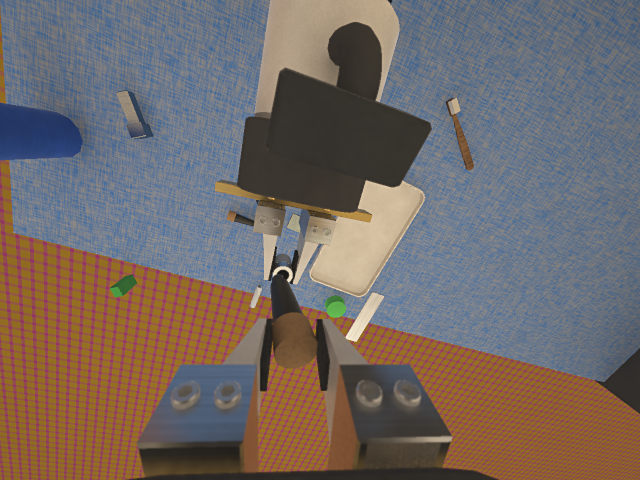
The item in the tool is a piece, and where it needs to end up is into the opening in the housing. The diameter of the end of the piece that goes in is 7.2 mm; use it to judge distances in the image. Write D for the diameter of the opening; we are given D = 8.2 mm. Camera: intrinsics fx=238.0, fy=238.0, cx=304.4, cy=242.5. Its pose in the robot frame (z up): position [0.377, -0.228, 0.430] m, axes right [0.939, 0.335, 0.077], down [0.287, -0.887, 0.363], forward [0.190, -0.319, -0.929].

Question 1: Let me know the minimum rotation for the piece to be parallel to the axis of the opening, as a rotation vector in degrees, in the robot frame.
[-1, -9, 0]
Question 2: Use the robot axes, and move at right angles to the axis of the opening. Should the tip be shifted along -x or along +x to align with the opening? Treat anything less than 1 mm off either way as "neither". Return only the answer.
+x
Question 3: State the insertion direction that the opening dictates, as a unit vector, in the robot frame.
[-0.01, -0.04, -1.00]
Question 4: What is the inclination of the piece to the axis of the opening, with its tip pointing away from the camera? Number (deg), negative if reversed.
-4
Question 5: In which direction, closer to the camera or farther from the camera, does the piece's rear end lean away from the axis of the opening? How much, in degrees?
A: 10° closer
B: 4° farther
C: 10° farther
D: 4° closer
B
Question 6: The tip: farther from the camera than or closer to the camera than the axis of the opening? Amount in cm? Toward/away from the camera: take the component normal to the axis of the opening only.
0.94 cm closer
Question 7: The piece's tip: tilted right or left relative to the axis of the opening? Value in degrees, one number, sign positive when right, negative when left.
-8
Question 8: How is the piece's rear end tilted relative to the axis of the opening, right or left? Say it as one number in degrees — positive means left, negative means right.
-8
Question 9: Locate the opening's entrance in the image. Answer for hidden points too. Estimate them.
(282, 275)
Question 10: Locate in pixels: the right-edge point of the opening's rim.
(288, 275)
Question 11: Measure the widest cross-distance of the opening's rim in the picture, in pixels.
12
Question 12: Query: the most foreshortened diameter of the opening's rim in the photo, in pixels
10
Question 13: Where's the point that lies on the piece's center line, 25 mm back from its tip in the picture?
(284, 305)
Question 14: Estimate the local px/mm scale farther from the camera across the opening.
1.3
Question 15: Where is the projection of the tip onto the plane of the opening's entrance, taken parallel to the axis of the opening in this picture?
(278, 263)
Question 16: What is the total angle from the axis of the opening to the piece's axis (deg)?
9
